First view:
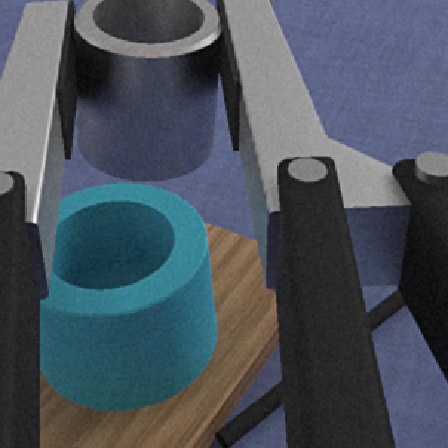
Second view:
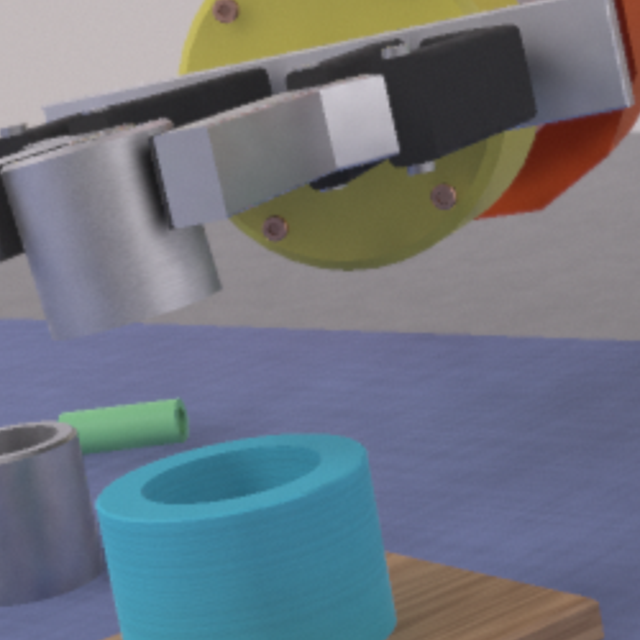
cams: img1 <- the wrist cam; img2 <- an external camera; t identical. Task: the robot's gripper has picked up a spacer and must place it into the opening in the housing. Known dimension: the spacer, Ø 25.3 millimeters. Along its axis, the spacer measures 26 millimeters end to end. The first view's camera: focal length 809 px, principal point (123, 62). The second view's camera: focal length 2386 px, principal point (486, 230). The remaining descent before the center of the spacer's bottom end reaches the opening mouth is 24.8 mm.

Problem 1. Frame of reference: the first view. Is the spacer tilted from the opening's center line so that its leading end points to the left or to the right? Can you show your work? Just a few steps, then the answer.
Leading end at (145, 138)
20 mm back along its center line: (147, 45)
If it were straight, that would be at (131, 43)
The difference has a component of 15.2 px to the right
At about 5.75 px/mm, that's 15.2 / 5.75 = 2.6 mm
Its tail end leans asin(2.6 / 20) = 7° that way, so its leading end points to the left
=> left

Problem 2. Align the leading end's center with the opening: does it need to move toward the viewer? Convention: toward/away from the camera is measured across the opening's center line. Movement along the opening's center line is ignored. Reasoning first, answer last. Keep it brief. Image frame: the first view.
The first view: leading end at (145, 138), opening at (109, 242)
The second view: leading end at (137, 313), opening at (231, 474)
Let g be the gap along the axis, d the offset away from the first view's camera, and s the offset to the right in the first view
s ≈ 9.9 mm
In the first view it looks 17.4 mm out along the axis: 0.76 g + 0.65 d - 0.03 s = 17.4
In the second view it looks 25.2 mm out along the axis: 0.97 g - 0.24 d + 0.07 s = 25.2
Solving: g = 24.8 mm, d = -1.8 mm
=> no

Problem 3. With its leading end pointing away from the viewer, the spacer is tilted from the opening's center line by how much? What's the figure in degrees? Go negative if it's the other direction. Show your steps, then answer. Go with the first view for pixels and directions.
Leading end at (145, 138)
20 mm back along its center line: (147, 45)
If it were straight, that would be at (131, 43)
The difference has a component of 3.2 px toward the viewer
At about 2.63 px/mm, that's 3.2 / 2.63 = 1.2 mm
Its tail end leans asin(1.2 / 20) = 3° that way, so its leading end points away from the viewer
=> 3

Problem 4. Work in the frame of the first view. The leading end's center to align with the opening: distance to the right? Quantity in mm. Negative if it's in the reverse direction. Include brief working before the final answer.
Leading end at (145, 138), opening at (109, 242)
Gap along the axis ≈ 24.8 mm
Pushed straight in, it lands at (159, 240)
Its miss has a component of 49.3 px to the right
Scale that way ≈ 4.96 px/mm
Offset = 49.3 / 4.96 = 9.9 mm
=> -9.9
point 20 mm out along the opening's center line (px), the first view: (95, 161)
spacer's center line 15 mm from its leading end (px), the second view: (106, 213)
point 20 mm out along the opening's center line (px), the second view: (206, 340)
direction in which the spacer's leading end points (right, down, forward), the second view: [0.28, 0.96, 0.09]
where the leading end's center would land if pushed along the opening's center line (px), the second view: (169, 478)

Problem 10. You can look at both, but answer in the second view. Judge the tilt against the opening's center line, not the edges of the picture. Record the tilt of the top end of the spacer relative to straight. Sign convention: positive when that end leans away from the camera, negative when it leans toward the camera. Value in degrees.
6°

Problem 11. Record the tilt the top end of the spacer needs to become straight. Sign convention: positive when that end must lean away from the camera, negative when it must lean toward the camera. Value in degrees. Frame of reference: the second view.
-6°
